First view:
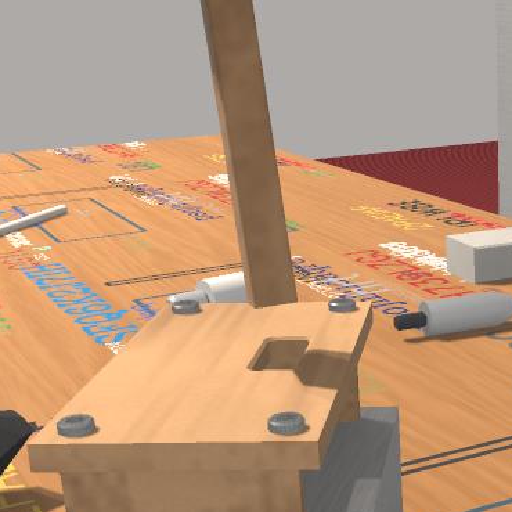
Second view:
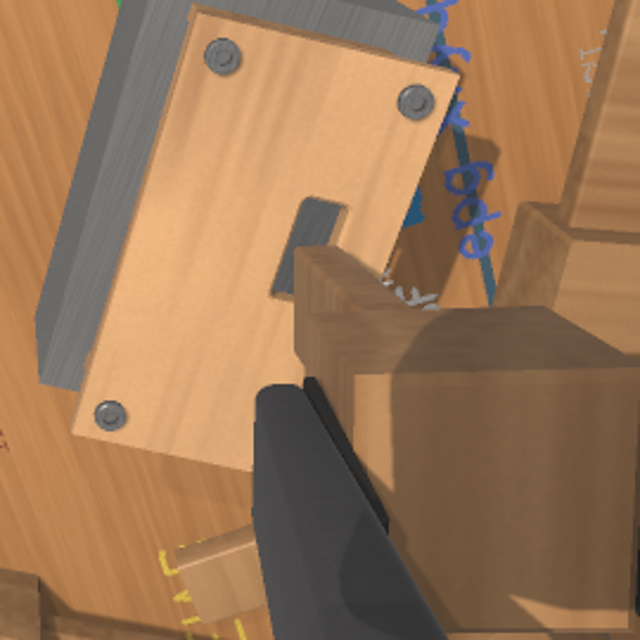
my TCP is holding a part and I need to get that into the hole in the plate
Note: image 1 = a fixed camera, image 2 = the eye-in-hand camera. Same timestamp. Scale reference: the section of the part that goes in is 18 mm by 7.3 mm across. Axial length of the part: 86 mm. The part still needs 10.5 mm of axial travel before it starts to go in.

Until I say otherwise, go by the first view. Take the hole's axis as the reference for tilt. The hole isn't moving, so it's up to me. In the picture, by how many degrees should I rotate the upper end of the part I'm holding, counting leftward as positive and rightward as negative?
-4°
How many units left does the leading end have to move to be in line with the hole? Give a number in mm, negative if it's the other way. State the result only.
-0.8
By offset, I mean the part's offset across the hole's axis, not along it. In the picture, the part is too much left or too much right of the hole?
Too much left
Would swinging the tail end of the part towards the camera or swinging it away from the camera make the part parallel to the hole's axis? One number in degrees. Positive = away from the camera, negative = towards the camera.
-11
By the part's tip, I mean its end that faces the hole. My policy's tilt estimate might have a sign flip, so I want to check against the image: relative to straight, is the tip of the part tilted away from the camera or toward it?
The tip is tilted toward the camera.
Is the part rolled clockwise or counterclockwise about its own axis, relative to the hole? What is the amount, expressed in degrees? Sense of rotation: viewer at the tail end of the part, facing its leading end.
17° counterclockwise
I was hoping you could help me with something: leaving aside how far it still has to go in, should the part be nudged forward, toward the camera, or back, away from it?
back
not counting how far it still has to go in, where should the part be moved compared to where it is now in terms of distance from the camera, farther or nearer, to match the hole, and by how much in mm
farther, 3.9 mm
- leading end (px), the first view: (272, 302)
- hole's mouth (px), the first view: (280, 352)
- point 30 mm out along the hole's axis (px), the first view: (268, 186)
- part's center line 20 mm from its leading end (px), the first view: (254, 187)
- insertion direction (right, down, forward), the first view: [0.02, 0.95, 0.32]
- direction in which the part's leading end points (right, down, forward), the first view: [0.13, 0.98, 0.15]
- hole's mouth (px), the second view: (310, 254)
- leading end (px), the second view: (317, 301)
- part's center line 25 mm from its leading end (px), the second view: (351, 340)
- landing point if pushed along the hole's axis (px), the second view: (302, 275)
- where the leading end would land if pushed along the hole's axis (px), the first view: (276, 359)
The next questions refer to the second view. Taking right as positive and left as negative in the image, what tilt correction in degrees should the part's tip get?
-4°
